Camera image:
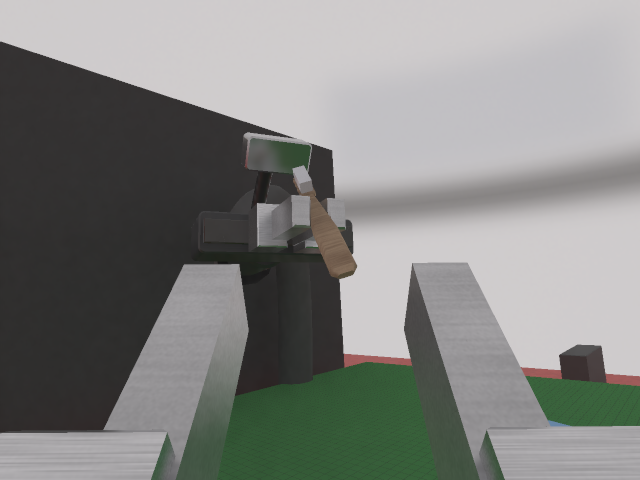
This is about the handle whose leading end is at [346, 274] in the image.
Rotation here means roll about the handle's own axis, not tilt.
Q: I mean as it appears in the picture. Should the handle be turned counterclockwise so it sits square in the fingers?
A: no
